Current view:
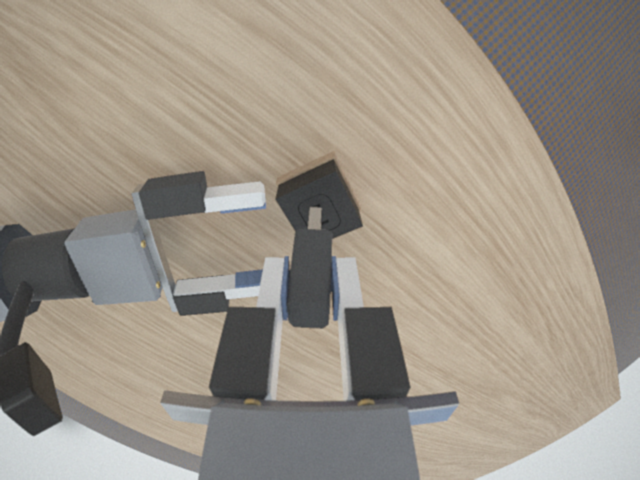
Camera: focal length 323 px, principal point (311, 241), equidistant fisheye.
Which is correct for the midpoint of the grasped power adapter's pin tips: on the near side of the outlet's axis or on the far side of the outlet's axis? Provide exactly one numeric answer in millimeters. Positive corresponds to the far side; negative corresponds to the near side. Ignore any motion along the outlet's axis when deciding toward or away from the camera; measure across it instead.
-10.2
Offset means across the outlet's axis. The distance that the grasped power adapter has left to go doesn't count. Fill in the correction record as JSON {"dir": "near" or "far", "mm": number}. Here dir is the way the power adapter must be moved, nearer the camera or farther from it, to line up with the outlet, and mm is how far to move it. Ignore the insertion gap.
{"dir": "far", "mm": 10.2}
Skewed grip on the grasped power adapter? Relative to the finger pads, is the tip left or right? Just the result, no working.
Right
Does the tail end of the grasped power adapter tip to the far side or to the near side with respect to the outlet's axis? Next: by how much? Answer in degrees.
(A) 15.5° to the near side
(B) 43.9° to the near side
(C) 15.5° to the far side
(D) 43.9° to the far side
C
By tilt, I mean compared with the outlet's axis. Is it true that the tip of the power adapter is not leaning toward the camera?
No
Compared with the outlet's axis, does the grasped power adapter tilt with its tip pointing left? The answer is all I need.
No
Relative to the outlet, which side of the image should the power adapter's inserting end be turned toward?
Left
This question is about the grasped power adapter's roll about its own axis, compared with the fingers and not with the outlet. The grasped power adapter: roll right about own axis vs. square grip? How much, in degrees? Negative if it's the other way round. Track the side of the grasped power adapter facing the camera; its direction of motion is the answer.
-0.5
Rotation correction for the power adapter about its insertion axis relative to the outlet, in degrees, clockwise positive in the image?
-26.7
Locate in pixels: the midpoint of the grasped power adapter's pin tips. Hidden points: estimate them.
(315, 216)
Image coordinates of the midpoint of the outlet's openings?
(319, 215)
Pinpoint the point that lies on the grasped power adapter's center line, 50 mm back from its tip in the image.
(310, 291)
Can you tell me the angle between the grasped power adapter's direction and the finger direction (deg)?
16.0°
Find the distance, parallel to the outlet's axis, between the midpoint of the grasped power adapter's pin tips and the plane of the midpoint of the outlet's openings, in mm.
19.2 mm
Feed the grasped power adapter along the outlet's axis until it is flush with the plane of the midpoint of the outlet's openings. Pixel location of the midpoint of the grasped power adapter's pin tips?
(315, 200)
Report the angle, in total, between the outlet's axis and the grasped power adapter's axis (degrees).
16.0°
